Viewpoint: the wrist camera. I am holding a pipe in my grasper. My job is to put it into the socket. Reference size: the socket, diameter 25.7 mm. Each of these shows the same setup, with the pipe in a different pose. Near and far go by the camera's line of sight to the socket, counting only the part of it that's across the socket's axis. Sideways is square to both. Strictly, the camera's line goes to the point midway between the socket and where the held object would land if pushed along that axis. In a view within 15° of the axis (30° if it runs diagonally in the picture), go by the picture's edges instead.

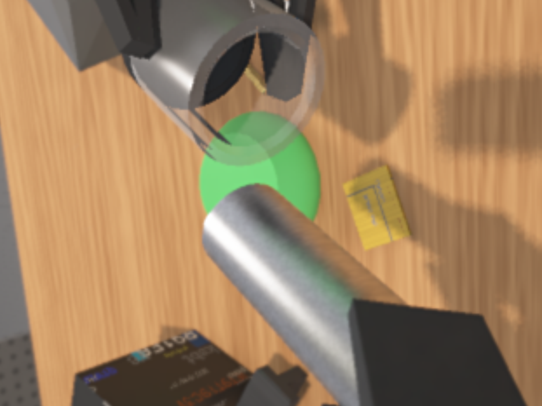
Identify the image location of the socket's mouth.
(260, 95)

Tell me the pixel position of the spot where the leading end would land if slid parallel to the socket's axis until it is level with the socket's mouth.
(237, 217)

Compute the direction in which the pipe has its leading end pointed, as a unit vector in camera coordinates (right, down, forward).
[-0.56, -0.55, 0.62]

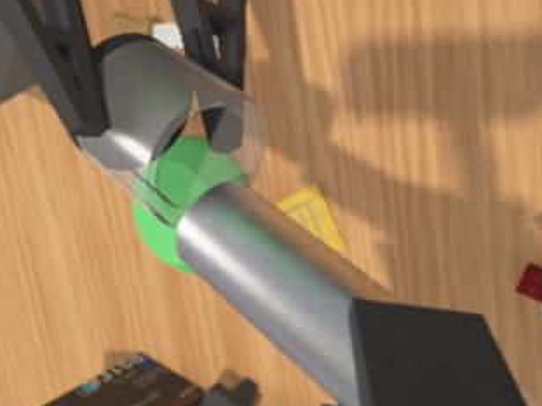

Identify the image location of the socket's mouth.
(210, 163)

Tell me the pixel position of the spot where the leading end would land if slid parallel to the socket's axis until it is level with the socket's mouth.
(200, 210)

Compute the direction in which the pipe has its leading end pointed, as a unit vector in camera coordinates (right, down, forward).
[-0.67, -0.54, 0.50]
